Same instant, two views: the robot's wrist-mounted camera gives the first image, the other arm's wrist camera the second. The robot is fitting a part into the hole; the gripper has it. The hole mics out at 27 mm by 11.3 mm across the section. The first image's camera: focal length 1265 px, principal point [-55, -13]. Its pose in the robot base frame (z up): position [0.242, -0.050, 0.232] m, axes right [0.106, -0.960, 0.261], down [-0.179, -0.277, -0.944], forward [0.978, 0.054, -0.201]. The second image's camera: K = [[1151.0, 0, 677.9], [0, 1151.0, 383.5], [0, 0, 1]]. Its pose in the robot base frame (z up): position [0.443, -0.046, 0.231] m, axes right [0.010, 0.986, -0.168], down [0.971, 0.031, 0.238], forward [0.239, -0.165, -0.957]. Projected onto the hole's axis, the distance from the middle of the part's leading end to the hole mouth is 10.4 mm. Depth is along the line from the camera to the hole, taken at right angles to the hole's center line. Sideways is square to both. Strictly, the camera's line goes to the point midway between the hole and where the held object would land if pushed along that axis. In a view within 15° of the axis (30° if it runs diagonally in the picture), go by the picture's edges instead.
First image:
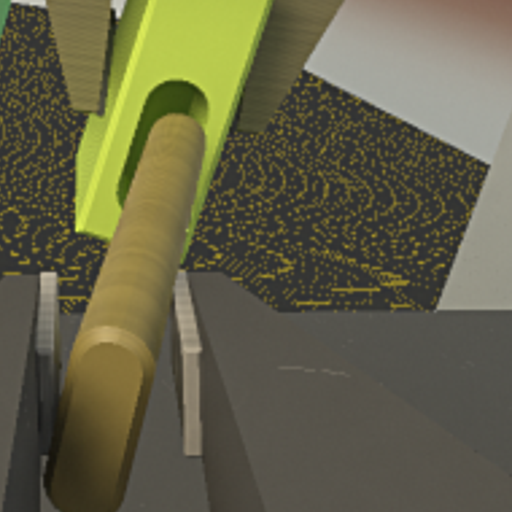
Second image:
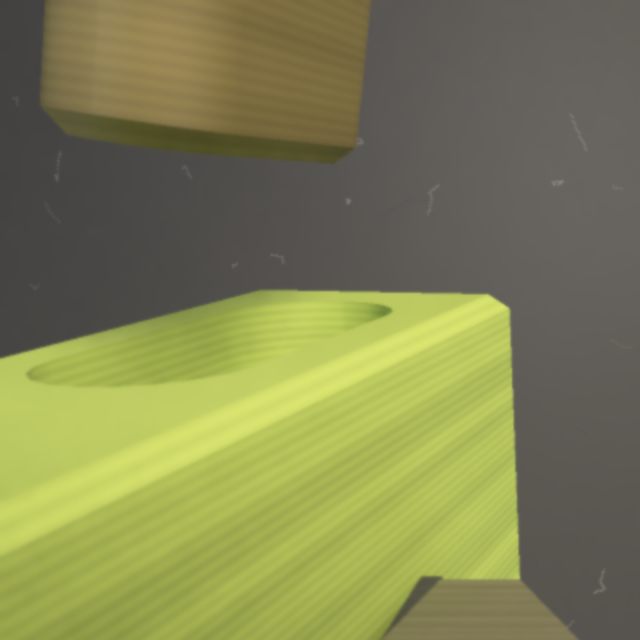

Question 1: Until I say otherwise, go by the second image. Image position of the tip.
[219, 150]
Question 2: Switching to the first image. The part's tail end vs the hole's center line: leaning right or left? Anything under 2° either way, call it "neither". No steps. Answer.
left
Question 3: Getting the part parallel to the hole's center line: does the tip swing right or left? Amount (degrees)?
left, 9.4°
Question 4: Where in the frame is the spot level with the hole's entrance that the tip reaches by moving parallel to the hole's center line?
[164, 160]
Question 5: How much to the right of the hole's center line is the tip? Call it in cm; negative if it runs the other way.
0.01
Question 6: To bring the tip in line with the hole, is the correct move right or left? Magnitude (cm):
left, 0.01 cm
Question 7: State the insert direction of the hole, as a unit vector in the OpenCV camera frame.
[0.11, -0.20, 0.97]
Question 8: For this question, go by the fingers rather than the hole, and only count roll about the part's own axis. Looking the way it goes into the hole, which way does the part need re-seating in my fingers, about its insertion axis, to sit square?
Counterclockwise
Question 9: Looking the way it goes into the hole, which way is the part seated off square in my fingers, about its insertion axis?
Clockwise
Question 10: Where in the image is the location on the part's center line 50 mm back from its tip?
[127, 323]
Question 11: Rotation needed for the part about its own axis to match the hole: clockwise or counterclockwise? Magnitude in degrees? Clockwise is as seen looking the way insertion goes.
clockwise, 4.8°
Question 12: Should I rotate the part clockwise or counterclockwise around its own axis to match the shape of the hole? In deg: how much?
clockwise, 4.8°
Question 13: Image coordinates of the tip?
[168, 181]
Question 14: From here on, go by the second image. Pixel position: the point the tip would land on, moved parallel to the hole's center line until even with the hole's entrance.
[235, 331]
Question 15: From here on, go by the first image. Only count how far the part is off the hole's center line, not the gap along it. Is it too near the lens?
No
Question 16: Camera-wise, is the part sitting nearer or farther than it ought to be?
farther
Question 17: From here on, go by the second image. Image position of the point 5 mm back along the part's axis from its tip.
[226, 60]
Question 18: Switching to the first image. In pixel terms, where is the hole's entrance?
[162, 152]
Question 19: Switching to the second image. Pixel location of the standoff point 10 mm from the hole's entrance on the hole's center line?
[219, 159]
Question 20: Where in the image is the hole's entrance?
[235, 335]
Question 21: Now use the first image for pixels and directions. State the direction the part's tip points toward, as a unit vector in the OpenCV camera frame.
[0.27, -0.22, 0.94]
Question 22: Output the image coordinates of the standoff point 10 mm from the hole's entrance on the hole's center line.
[165, 171]
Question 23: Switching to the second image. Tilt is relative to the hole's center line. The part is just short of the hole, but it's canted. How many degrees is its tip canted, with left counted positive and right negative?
+9.3°
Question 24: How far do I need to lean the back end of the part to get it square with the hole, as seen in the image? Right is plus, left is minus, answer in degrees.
-9.3°
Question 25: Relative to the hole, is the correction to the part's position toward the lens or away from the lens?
Toward the lens
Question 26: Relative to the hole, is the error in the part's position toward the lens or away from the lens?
Away from the lens
